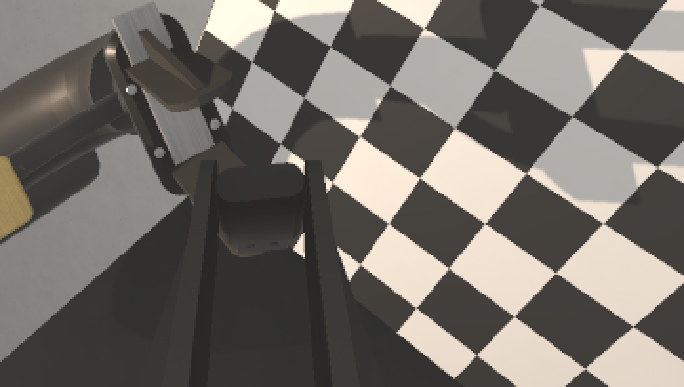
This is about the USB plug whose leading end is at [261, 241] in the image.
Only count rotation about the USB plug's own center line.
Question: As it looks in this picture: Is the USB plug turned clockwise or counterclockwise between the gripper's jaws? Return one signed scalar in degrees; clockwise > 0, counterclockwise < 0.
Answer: -5

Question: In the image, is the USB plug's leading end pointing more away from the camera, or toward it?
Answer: Away

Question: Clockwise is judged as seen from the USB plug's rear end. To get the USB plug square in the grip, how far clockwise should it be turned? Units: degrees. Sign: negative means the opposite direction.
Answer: +5
